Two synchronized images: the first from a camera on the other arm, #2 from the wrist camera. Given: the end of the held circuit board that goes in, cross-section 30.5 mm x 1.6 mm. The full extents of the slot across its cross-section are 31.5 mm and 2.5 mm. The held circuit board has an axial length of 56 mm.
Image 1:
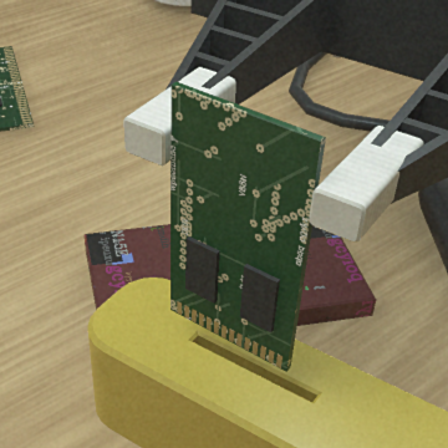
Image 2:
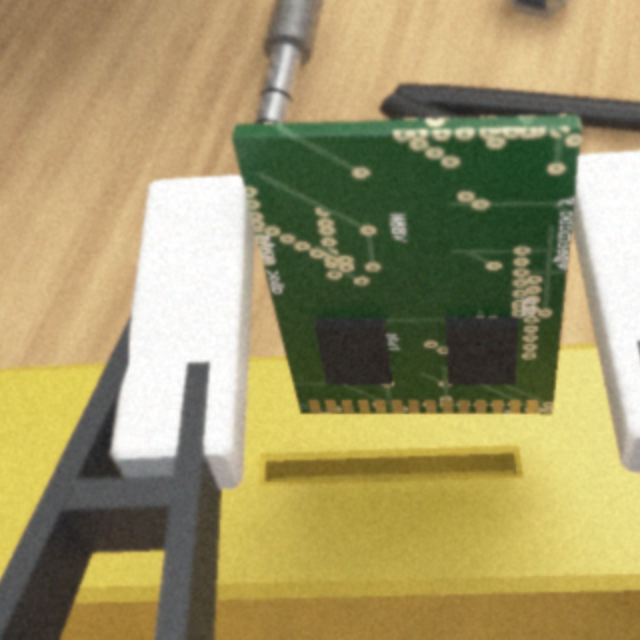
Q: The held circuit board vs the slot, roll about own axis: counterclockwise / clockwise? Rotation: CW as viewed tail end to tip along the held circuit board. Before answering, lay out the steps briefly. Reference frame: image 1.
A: Across its tip, its midline runs from (172, 308) to (288, 370)
Matched to the slot, that would run from (171, 310) to (289, 368)
So it's rolled about 2° clockwise
So: Clockwise
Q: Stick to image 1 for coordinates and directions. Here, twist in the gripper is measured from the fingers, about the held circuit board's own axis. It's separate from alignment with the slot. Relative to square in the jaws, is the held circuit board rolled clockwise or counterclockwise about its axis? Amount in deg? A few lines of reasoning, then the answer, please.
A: Across its tip, its midline runs from (172, 308) to (288, 370)
Square in the fingers, that would run from (170, 310) to (290, 368)
So it's rolled about 3° clockwise
So: Clockwise, 3 degrees
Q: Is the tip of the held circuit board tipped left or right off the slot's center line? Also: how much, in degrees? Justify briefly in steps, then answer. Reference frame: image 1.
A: Tip at (228, 338)
50 mm back along its center line: (242, 137)
If it were straight, that would be at (242, 137)
The difference has a component of 0.0 px right
At about 5.75 px/mm, that's 0.0 / 5.75 = 0.0 mm
Its tail end leans asin(0.0 / 50) = 0° that way
So: 0 degrees
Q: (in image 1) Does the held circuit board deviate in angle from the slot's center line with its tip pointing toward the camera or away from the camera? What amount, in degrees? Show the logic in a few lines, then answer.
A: Tip at (228, 338)
50 mm back along its center line: (242, 137)
If it were straight, that would be at (242, 137)
The difference has a component of 0.0 px away from the camera
At about 3.04 px/mm, that's 0.0 / 3.04 = 0.0 mm
Its tail end leans asin(0.0 / 50) = 0° that way
So: 0 degrees
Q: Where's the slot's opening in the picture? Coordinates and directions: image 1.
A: (253, 365)
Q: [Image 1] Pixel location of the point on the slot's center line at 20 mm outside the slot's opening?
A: (259, 300)
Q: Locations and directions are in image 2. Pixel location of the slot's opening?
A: (388, 465)
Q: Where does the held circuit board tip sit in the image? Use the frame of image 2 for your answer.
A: (424, 408)
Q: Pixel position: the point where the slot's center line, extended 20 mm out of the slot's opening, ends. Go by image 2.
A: (378, 392)
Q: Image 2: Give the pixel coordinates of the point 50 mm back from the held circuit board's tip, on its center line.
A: (406, 163)
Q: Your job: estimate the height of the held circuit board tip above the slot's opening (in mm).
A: 8.4 mm
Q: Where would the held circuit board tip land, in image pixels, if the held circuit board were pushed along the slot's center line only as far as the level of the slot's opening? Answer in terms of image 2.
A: (427, 437)
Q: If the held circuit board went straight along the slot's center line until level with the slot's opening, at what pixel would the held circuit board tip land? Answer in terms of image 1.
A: (226, 364)
